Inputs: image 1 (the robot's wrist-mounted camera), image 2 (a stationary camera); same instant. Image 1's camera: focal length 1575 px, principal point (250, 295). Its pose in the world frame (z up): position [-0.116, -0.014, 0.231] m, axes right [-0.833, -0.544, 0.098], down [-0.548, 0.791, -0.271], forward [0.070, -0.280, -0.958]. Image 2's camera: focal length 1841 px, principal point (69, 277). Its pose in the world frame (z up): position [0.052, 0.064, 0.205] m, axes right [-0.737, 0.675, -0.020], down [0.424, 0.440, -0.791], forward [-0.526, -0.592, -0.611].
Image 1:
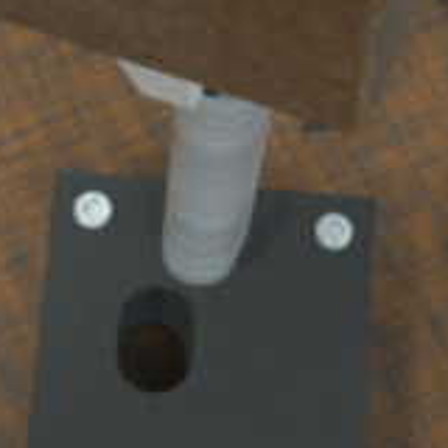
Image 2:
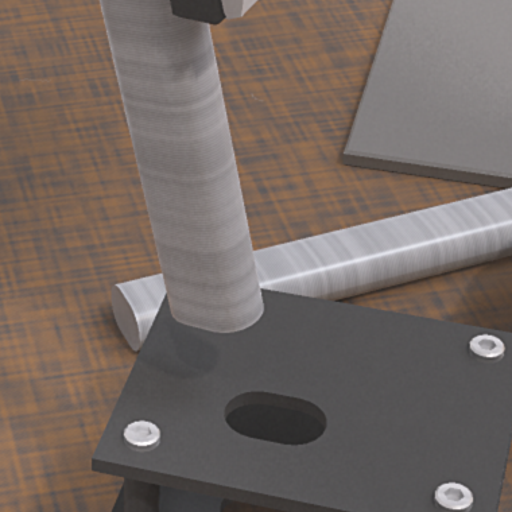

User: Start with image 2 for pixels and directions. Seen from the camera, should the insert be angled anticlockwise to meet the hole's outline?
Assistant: Yes

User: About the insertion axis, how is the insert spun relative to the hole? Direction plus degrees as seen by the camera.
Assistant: CW 18°

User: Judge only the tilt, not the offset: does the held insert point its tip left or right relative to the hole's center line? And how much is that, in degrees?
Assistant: 11° right

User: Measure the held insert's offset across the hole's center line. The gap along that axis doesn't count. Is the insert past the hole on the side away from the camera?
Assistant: Yes

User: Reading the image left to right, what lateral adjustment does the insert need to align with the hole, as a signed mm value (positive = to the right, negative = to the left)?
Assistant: +8.8 mm

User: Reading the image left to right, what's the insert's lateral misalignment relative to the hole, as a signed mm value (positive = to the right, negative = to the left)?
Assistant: -8.8 mm

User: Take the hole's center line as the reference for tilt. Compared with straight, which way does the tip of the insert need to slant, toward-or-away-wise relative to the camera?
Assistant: Away from the camera

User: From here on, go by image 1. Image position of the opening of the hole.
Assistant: (155, 338)

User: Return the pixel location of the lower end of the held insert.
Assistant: (205, 237)

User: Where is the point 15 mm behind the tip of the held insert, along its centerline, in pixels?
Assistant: (215, 173)

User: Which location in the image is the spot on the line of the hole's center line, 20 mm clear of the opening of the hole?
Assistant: (162, 297)

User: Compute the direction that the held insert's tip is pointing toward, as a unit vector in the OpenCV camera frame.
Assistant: [-0.10, 0.46, 0.88]

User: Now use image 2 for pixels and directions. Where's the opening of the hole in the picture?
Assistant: (275, 417)

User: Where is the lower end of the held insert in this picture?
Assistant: (216, 308)

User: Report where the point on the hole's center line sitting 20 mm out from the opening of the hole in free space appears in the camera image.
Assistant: (282, 304)

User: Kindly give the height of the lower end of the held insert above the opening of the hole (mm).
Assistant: 13.3

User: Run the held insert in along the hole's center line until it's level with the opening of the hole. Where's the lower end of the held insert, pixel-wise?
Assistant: (214, 382)

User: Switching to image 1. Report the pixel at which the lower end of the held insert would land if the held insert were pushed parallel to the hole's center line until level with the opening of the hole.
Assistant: (198, 268)
